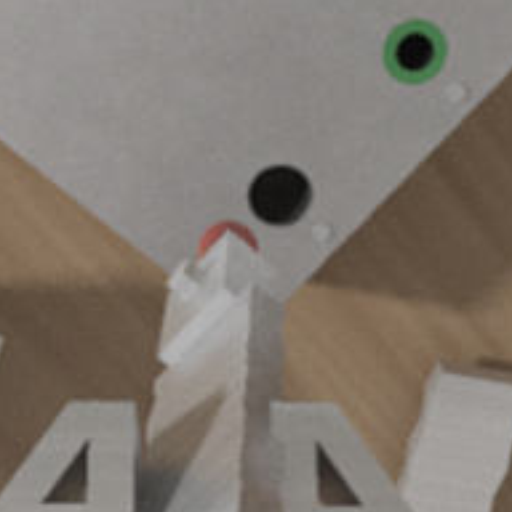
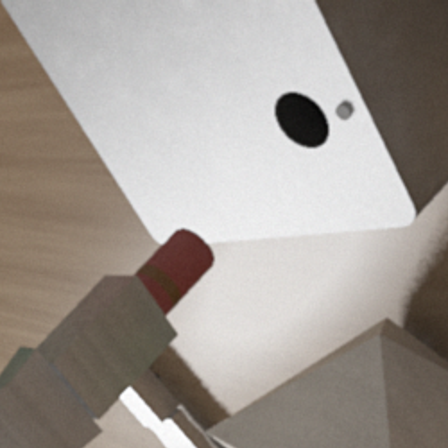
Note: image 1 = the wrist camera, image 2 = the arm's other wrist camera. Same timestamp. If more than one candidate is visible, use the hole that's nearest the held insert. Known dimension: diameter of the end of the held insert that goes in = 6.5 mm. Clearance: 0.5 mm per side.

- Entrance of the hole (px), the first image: x=280, y=196
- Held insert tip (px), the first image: x=228, y=247
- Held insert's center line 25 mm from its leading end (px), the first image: x=219, y=348
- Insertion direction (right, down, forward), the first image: [-0.01, -0.53, 0.85]
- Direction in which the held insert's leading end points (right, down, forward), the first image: [0.04, -0.53, 0.85]
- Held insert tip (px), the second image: x=195, y=247
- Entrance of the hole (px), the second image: x=301, y=120
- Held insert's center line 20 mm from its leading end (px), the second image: x=86, y=362
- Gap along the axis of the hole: 17.5 mm
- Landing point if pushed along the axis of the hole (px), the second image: x=285, y=153
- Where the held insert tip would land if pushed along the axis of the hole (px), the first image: x=226, y=191

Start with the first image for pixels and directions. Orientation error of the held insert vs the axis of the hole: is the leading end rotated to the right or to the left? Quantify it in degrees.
Right, 3°

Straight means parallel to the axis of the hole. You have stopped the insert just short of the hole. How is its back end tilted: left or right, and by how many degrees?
Left, 3°

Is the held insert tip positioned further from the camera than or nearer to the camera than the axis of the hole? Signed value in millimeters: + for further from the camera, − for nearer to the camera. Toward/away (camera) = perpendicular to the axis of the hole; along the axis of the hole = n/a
-1.1

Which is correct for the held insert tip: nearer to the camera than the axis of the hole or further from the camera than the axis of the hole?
Nearer

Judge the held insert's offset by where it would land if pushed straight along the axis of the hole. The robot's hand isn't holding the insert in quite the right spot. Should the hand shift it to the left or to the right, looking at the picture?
It should shift it to the right.
